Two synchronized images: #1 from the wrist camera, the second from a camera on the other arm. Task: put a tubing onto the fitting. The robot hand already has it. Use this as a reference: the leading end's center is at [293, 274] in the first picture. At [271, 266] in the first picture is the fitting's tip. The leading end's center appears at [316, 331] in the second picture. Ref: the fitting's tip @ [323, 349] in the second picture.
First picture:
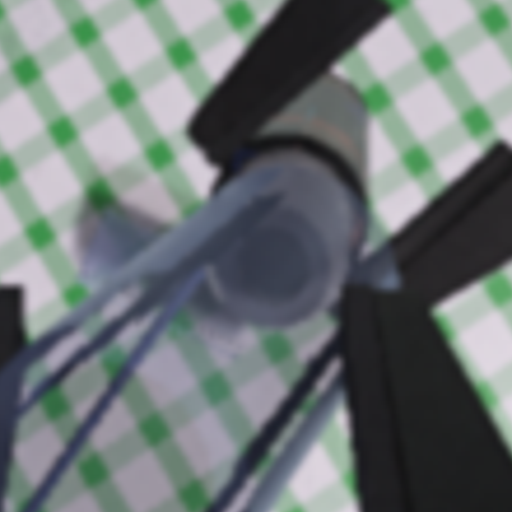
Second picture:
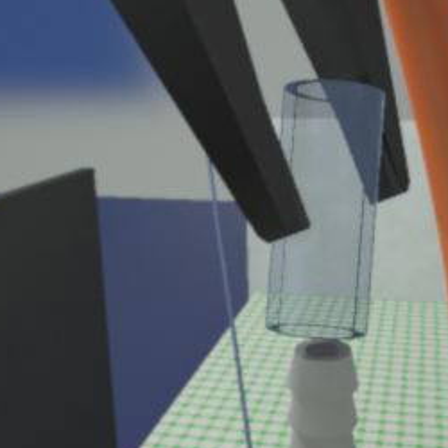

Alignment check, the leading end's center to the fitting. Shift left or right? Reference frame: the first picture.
Left

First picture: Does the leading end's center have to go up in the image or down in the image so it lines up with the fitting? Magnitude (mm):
Down, 0.1 mm

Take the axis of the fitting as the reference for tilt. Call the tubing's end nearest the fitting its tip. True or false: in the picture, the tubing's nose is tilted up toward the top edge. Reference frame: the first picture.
True

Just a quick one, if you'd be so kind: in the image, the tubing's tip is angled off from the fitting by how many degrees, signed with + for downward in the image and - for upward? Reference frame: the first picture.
-6°

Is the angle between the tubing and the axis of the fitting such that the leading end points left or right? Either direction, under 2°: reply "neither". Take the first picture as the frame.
Right

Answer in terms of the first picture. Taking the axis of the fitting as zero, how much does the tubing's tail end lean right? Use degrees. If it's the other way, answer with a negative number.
-13
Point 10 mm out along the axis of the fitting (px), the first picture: [265, 287]
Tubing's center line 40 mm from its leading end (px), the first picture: [137, 443]
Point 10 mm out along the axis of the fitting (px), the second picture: [323, 299]
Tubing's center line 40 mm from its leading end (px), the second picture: [331, 120]
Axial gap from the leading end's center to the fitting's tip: 4.4 mm
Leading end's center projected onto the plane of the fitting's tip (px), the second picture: [316, 352]
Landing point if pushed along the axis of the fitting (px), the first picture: [295, 265]

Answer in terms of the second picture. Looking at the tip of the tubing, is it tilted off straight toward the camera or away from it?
Toward

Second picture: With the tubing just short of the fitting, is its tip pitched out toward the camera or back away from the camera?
Out toward the camera
